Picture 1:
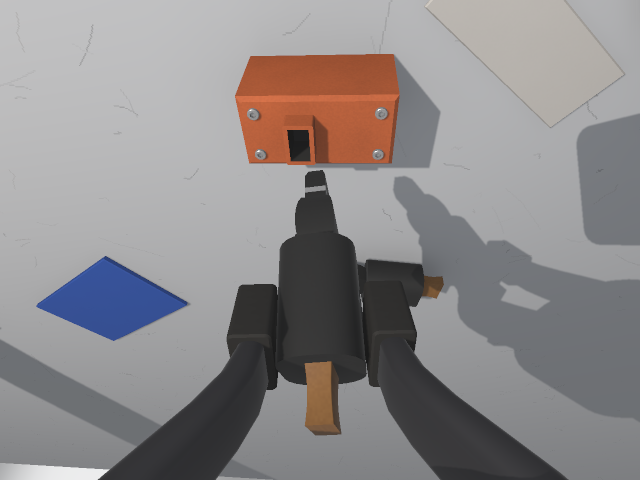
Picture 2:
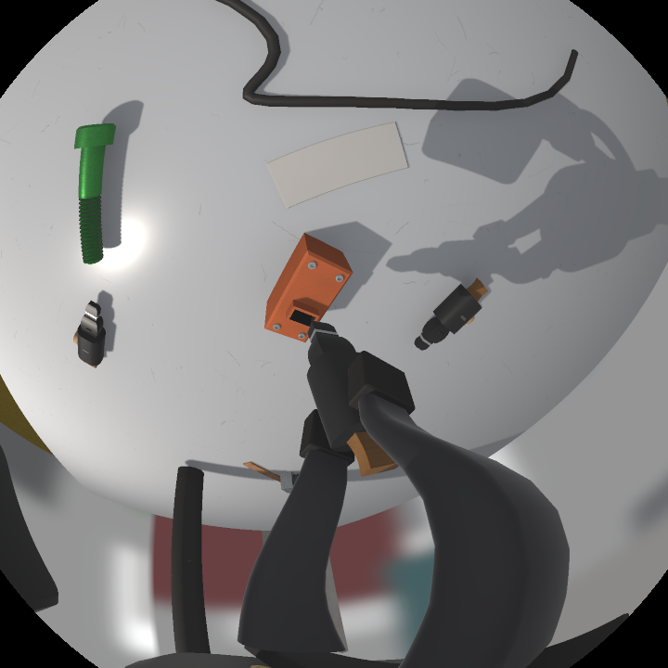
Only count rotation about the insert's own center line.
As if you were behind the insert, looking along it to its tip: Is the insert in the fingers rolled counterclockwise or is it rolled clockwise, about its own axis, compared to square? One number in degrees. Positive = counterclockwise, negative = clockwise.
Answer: 7.9
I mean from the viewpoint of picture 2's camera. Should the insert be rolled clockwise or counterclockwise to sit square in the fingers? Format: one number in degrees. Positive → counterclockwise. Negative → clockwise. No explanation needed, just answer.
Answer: -7.9
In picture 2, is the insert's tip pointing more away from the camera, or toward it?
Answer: Away
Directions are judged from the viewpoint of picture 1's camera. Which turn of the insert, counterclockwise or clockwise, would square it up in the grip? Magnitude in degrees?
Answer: Clockwise, 7.9°
